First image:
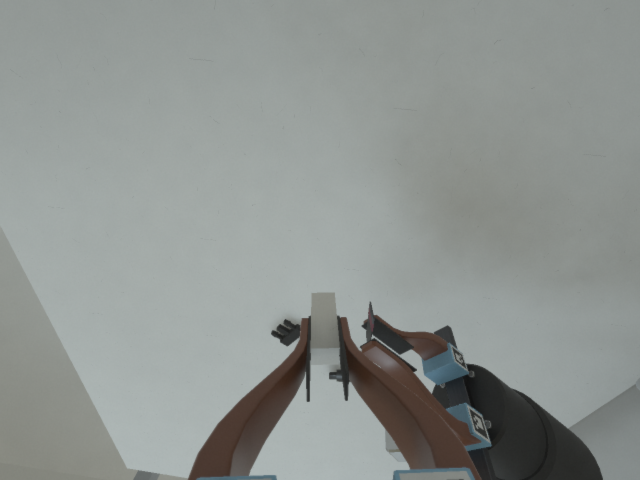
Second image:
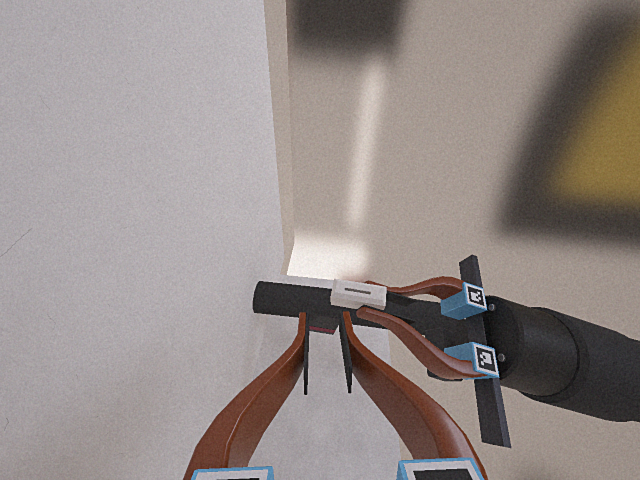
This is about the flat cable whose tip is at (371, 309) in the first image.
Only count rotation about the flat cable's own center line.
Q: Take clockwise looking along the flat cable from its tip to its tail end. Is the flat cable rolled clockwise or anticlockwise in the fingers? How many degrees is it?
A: anticlockwise, 8.9 degrees
